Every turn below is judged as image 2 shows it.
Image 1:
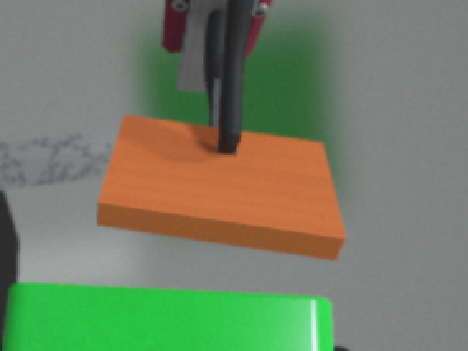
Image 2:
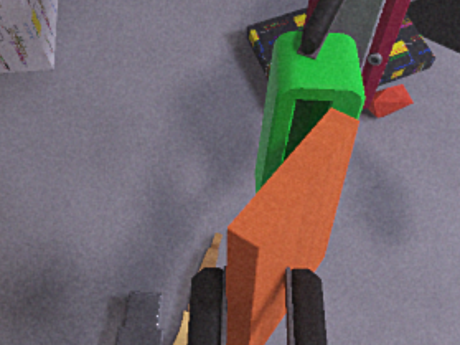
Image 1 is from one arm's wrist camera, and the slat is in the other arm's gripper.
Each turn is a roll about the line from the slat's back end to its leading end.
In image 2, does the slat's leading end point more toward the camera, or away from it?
Away

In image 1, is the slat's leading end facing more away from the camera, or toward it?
Toward

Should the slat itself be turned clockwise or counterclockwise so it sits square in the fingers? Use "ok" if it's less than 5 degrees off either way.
ok
